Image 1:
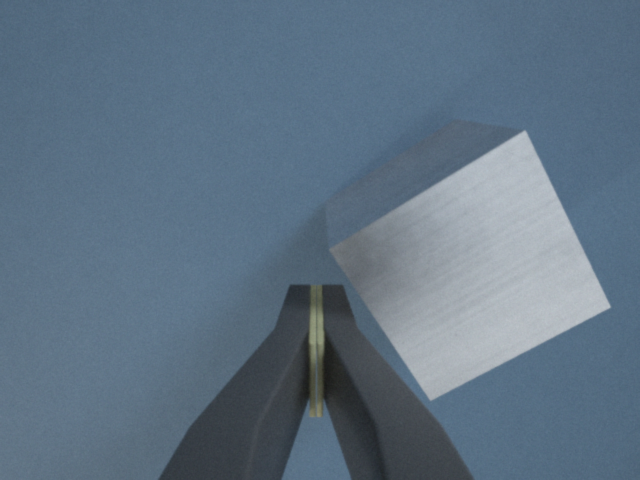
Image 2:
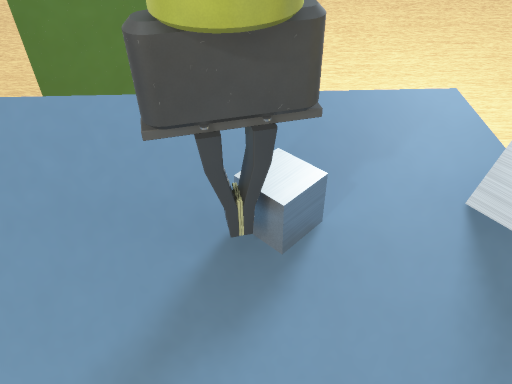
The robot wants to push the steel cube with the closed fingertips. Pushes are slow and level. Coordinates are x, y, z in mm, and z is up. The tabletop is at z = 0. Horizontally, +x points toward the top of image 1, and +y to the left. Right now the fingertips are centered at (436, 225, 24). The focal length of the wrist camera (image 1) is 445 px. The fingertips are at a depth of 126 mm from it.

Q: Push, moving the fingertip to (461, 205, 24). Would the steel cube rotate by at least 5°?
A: Yes.
